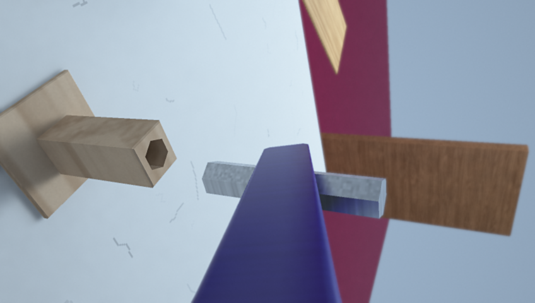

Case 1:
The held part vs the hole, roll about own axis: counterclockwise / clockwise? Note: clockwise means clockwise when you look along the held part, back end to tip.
Clockwise
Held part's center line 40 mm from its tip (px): (373, 196)
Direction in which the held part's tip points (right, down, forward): [-0.89, -0.08, 0.44]
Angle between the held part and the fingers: 70°

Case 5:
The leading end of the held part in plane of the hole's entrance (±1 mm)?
No
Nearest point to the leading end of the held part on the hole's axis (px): (213, 159)
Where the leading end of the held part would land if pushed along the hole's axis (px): (155, 169)
